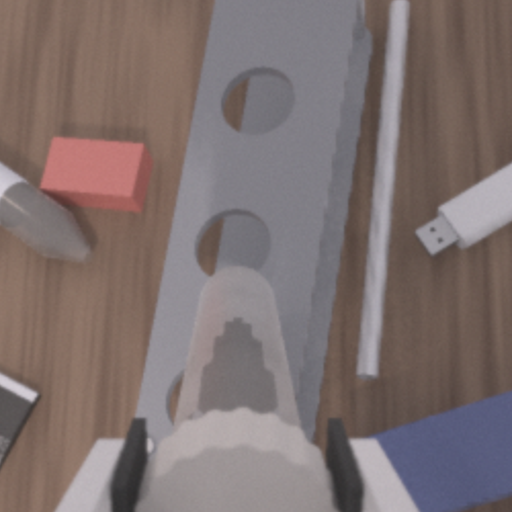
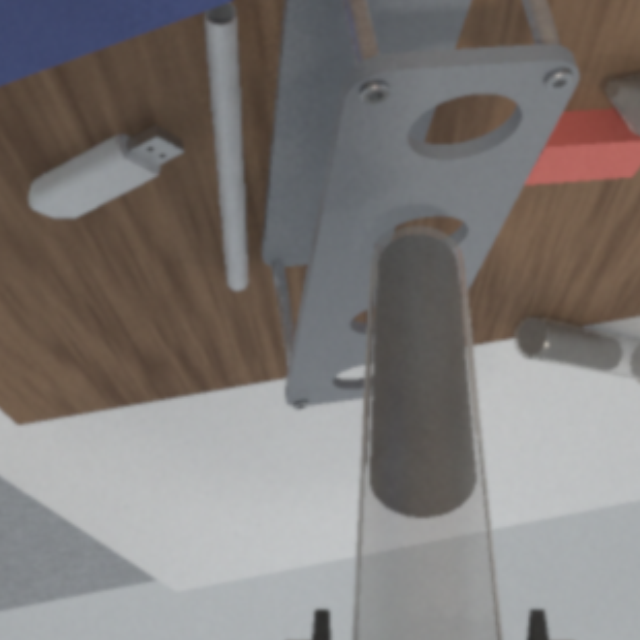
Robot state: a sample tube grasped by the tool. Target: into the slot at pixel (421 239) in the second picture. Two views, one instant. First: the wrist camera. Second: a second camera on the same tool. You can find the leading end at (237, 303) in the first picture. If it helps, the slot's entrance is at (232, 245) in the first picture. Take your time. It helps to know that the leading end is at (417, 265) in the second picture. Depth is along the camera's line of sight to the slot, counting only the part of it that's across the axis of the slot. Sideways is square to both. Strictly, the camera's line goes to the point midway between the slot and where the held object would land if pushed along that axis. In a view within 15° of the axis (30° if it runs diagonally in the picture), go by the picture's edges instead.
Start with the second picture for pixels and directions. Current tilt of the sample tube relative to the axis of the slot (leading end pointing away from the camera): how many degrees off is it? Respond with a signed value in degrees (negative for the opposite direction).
+36

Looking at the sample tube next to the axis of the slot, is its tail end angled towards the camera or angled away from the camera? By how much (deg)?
Towards, 36 deg

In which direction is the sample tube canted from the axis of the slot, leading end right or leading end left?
Right

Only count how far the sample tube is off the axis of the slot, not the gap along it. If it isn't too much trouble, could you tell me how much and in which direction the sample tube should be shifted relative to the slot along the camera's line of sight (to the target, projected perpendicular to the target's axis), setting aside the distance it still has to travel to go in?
27.9 mm away from the camera

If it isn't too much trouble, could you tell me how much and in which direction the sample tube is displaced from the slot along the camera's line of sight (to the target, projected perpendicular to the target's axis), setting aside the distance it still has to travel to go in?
27.9 mm toward the camera
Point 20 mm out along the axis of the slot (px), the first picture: (218, 216)
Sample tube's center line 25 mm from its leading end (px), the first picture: (237, 325)
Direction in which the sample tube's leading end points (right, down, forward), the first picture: [0.00, -0.39, 0.92]
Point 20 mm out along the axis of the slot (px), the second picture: (436, 309)
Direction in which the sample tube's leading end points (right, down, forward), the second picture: [0.00, -0.55, 0.84]
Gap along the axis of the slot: 19.3 mm
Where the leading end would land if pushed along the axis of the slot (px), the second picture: (401, 192)
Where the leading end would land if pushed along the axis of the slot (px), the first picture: (248, 325)
